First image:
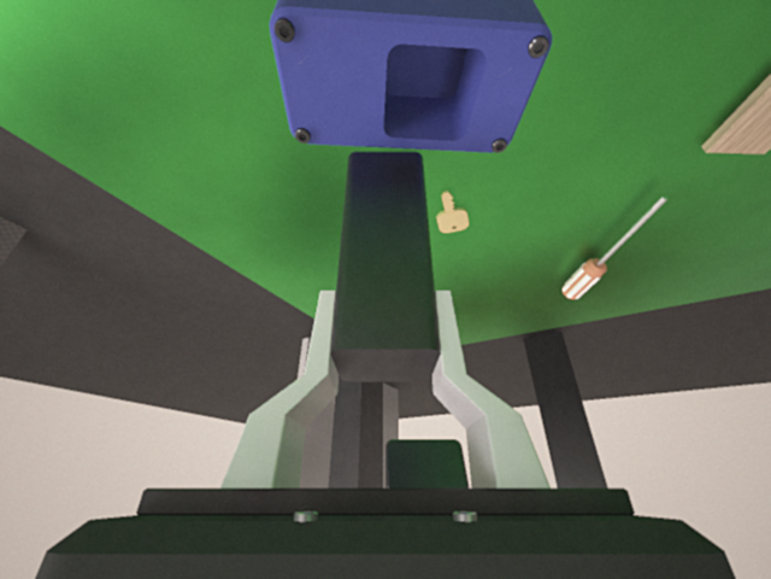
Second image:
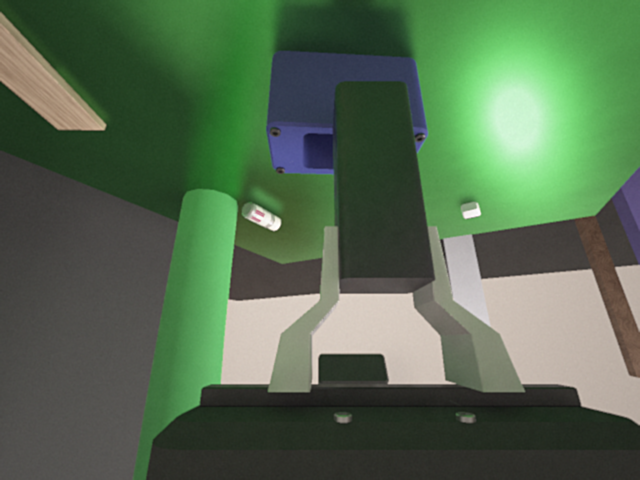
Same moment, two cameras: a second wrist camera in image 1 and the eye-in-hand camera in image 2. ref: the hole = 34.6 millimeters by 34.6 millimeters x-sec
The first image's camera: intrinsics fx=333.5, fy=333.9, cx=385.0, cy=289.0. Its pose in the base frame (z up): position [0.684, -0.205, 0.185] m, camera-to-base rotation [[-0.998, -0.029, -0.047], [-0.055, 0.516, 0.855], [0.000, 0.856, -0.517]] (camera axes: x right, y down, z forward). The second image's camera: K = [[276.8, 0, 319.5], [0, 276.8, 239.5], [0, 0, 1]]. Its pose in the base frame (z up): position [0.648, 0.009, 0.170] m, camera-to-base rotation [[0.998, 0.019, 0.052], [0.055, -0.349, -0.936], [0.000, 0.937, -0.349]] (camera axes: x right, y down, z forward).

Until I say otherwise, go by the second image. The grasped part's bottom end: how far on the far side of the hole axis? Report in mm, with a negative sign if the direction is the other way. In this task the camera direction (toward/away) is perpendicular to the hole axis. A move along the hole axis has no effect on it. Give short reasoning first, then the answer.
The second image: leading end at (366, 110), hole at (330, 153)
The first image: leading end at (385, 182), hole at (430, 98)
Let g be the gap along the axis, d the offset away from the second image's camera, and s the offset to the right in the second image
s ≈ 21.3 mm
In the second image it looks -20.0 mm out along the axis: 0.79 g + 0.61 d - 0.05 s = -20.0
In the first image it looks 29.6 mm out along the axis: 0.5 g - 0.86 d - 0.1 s = 29.6
Solving: g = 3.1 mm, d = -35.1 mm
Answer: -35.1

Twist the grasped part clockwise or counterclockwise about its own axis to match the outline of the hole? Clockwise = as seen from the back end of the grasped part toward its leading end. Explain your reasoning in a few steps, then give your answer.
Across its leading end, its midline runs from (333, 110) to (399, 110)
Matched to the hole, that would run from (333, 108) to (399, 111)
So it's rolled about 3° counterclockwise
Answer: clockwise
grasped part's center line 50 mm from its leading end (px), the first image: (385, 269)
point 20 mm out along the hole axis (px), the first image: (434, 130)
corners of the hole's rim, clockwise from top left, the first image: (387, 43), (490, 49), (463, 141), (382, 137)
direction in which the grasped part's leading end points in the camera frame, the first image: [0.00, -0.86, 0.52]
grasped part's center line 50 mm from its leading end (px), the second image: (373, 198)
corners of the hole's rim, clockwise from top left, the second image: (302, 132), (362, 135), (352, 170), (302, 168)
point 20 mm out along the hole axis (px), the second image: (330, 180)
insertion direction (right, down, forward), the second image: [0.00, -0.94, 0.35]
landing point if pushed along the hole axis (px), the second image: (366, 105)
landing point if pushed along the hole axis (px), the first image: (385, 177)
